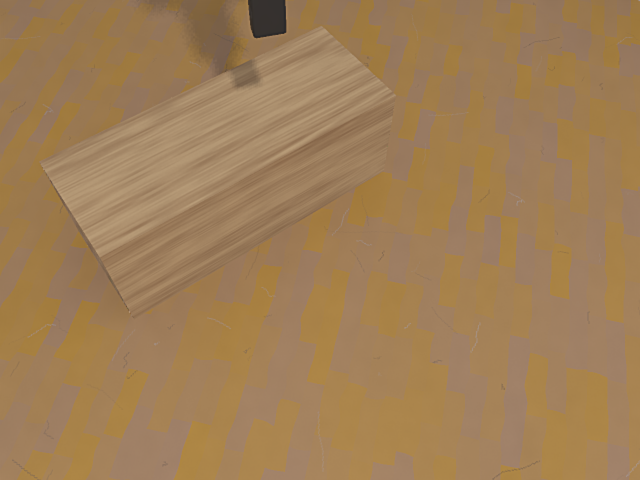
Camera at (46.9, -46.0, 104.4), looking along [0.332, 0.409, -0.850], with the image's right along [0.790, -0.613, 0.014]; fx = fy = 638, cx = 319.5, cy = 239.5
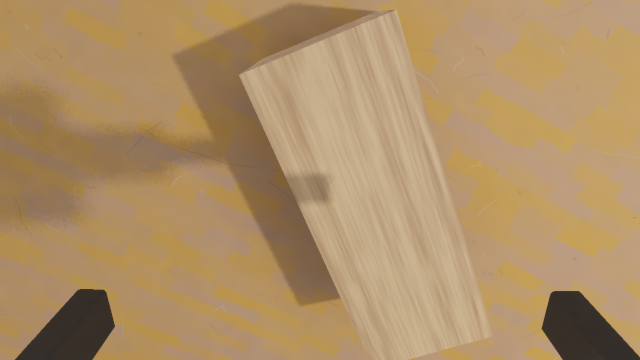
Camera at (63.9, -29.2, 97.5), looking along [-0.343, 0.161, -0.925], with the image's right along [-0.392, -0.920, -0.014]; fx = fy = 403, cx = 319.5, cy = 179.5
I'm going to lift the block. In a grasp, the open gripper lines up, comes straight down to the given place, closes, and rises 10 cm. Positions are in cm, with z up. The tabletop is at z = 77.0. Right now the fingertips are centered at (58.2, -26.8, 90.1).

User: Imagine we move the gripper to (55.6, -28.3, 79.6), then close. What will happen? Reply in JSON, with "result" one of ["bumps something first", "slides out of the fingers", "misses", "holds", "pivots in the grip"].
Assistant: {"result": "holds"}

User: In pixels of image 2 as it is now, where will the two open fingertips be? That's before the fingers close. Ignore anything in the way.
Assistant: (273, 192) and (476, 192)

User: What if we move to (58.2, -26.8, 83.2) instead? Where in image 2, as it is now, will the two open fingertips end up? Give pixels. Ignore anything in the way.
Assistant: (199, 187) and (454, 187)

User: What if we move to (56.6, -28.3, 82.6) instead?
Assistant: (254, 201) and (496, 201)
